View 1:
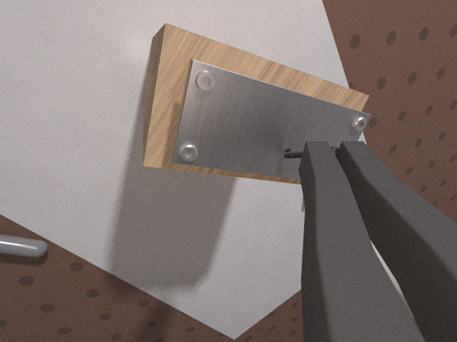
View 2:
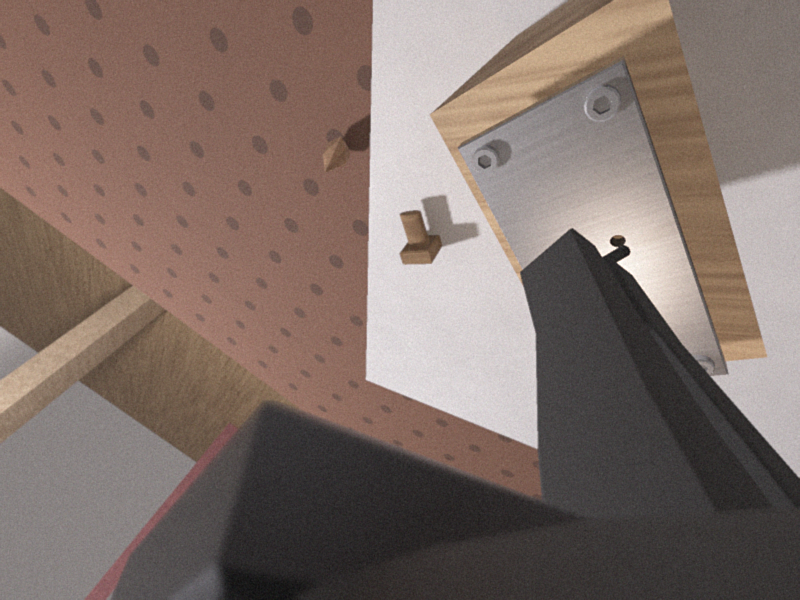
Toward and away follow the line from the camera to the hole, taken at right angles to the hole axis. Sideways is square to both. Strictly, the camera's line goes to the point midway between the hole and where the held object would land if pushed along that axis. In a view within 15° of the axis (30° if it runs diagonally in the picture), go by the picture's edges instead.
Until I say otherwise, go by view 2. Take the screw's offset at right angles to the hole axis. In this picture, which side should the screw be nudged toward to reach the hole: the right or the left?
It should be nudged toward the left.
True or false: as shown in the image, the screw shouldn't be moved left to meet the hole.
False
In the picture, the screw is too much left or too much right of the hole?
Too much right
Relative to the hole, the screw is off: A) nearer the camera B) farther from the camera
B
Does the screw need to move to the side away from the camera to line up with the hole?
No
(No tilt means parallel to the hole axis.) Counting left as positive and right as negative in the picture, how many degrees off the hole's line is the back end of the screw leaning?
30.9°
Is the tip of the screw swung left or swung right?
It's swung right.
